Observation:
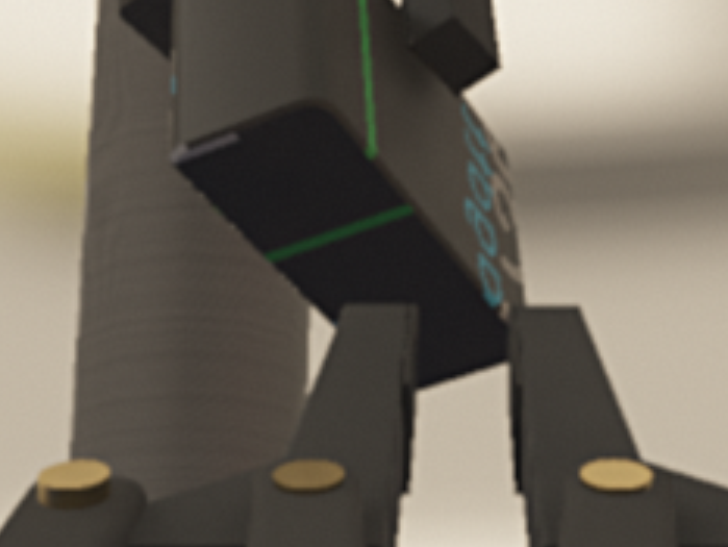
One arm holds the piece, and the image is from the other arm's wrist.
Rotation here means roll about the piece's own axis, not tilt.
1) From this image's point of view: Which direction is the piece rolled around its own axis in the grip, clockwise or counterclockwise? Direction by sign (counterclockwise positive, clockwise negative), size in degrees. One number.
-10

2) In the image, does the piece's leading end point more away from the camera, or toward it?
Toward

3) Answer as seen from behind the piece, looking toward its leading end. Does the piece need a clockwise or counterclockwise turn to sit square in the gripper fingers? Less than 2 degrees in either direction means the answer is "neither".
Clockwise
